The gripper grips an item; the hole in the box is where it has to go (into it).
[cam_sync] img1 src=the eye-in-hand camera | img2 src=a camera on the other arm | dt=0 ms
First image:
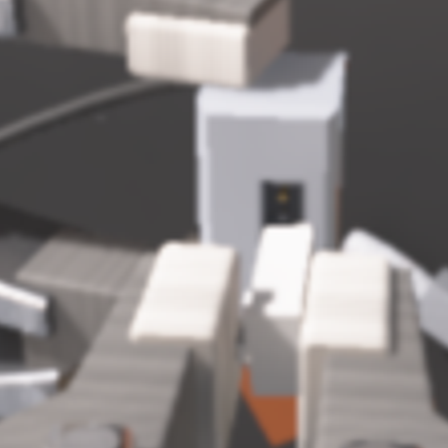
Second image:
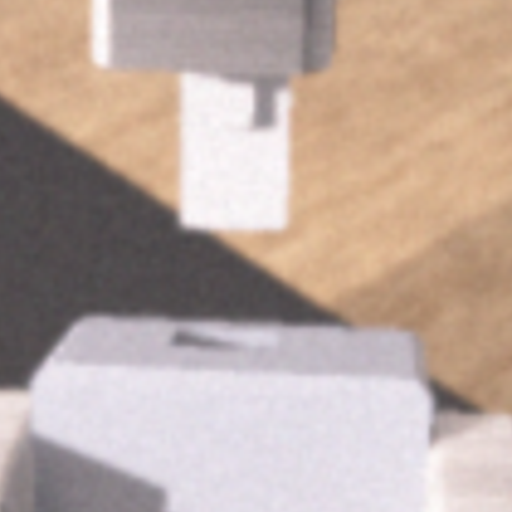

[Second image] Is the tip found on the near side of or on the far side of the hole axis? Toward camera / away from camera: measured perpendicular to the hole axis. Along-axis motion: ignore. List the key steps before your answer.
The second image: tip at (233,223), hole at (223,339)
The first image: tip at (292,258), hole at (281,213)
Let g be the gap along the axis, d the offset away from the second image's camera, and s the offset to the right in the second image
s ≈ 0.7 mm
In the second image it looks 10.4 mm out along the axis: 0.96 g + 0.28 d = 10.4
In the first image it looks 2.3 mm across the axis (right is positive): 0.97 d + 0.25 s = 2.3
Solving: g = 10.2 mm, d = 2.2 mm
Final answer: far side
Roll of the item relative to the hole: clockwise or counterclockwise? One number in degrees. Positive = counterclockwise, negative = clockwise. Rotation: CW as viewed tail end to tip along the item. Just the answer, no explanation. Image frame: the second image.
+6
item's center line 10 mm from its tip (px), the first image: (284,304)
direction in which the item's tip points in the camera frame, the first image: [0.08, -0.44, 0.89]
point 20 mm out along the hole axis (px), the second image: (227,115)
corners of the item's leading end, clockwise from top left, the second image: (184,216), (282,217), (285,230), (182,228)
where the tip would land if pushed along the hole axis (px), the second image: (231,332)
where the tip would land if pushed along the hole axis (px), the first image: (299,217)
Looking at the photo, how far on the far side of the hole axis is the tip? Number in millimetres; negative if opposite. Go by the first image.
+0.2
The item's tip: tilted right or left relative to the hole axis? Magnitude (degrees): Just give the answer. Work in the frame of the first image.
0°
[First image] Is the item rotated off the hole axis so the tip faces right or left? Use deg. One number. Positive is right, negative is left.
0
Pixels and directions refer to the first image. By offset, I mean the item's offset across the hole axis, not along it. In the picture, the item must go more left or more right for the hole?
More left
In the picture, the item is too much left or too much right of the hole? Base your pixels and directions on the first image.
Too much right
